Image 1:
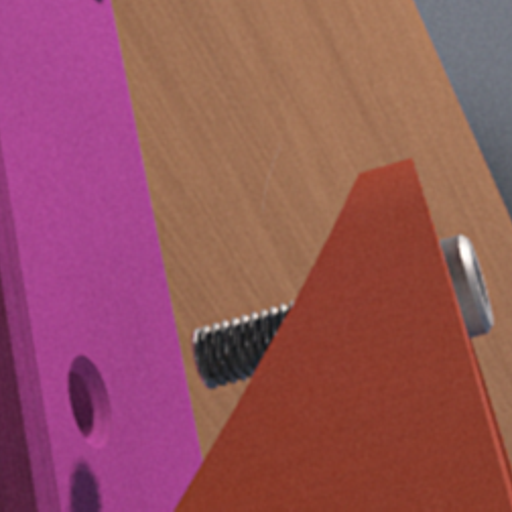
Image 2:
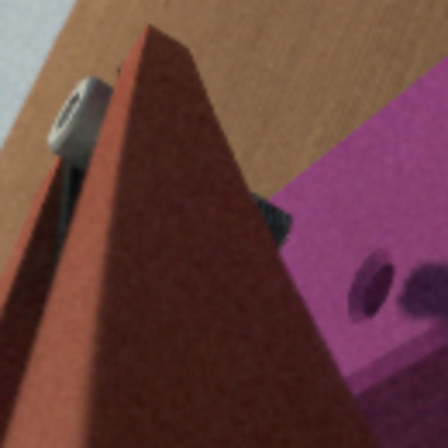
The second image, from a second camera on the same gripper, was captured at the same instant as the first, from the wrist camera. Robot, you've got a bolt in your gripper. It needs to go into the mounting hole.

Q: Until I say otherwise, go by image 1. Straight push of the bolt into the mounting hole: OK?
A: No. Tilt the bolt's rear end 3° toward the viewer, pivoting on its tip. Move the bolt 1 mm toward the bottom of the picture and 1 mm toward the viewer. Then slide it straight in.
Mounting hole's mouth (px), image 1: [90, 401]
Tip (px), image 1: [202, 359]
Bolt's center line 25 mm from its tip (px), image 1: [457, 288]
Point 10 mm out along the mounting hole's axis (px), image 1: [186, 372]
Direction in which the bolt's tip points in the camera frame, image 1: [-0.95, 0.29, 0.11]
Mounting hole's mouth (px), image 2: [370, 285]
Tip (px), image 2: [278, 237]
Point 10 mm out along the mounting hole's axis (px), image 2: [293, 244]
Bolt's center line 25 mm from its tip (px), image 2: [85, 121]
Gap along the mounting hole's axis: 12 mm
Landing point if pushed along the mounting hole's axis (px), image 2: [366, 284]
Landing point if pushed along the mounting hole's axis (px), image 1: [91, 393]
